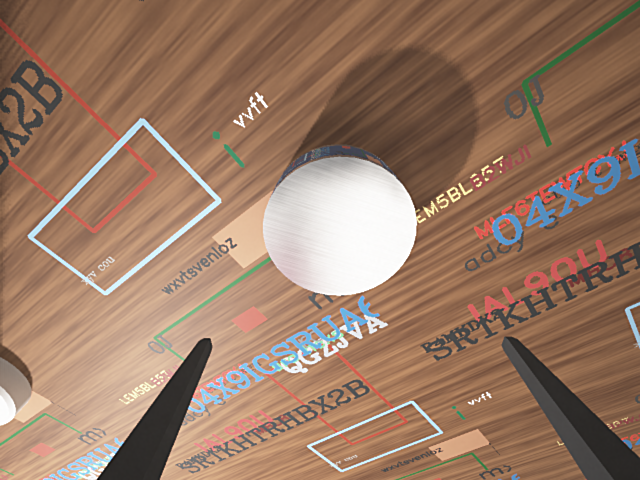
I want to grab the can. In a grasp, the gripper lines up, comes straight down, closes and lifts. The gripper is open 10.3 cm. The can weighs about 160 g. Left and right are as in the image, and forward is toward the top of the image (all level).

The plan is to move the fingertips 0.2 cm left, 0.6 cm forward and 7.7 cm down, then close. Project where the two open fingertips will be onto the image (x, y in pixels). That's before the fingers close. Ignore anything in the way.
[251, 232] and [431, 230]

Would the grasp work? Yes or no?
Yes

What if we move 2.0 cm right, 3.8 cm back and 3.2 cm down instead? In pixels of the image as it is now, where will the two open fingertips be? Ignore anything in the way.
[284, 348] and [488, 347]

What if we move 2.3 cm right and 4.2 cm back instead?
[283, 416] and [531, 416]

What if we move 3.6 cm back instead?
[225, 407] and [477, 407]
